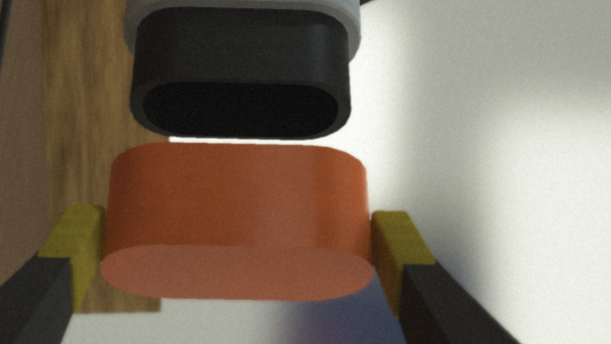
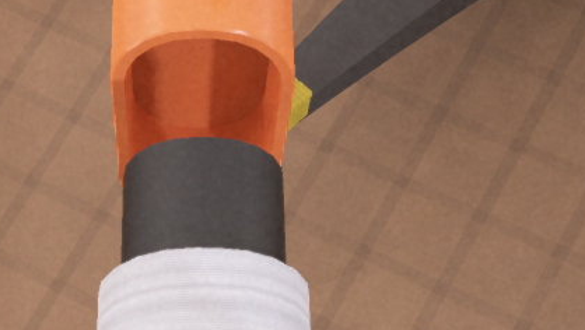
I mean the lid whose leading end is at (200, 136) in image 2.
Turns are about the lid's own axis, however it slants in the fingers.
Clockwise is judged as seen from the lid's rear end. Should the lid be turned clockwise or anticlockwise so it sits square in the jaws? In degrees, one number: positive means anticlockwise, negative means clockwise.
0

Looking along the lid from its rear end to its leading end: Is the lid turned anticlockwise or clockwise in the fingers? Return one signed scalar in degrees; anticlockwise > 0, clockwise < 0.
0
